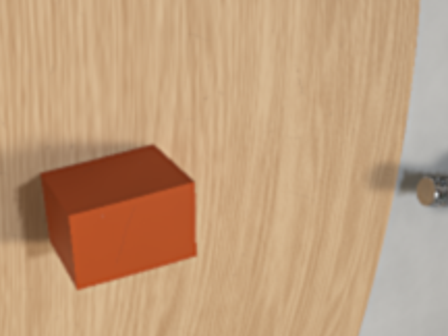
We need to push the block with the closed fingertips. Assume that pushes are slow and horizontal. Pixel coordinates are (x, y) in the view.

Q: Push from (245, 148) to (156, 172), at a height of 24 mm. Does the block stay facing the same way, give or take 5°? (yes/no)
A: no
